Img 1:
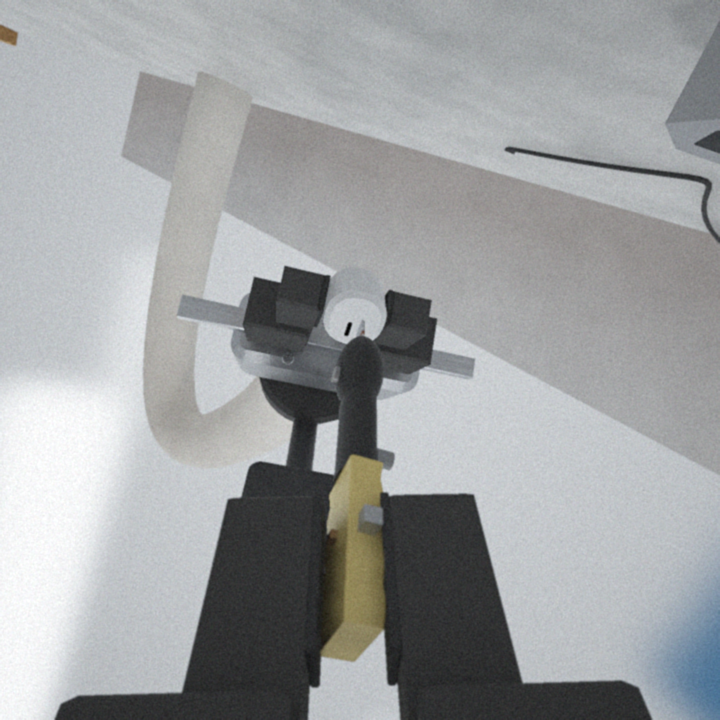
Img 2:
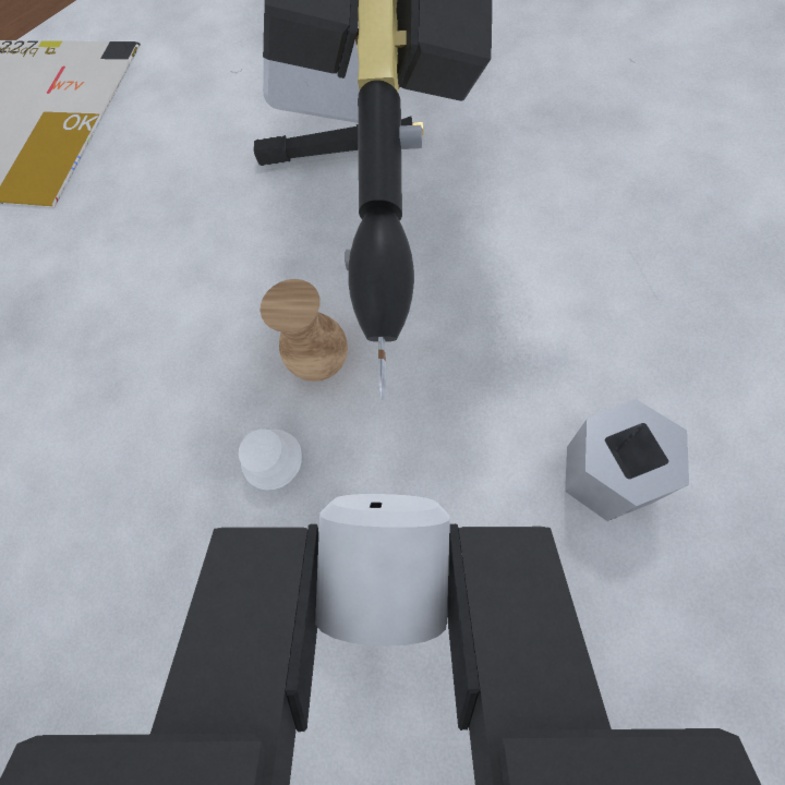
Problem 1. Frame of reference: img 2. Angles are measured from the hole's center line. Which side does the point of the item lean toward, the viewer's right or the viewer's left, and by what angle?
The viewer's right, 3°
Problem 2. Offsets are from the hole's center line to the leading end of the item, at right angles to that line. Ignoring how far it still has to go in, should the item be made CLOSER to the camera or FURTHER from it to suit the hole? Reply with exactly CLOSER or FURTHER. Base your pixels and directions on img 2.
CLOSER
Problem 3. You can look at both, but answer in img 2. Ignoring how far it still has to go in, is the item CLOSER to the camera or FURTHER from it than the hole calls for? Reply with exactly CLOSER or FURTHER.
FURTHER
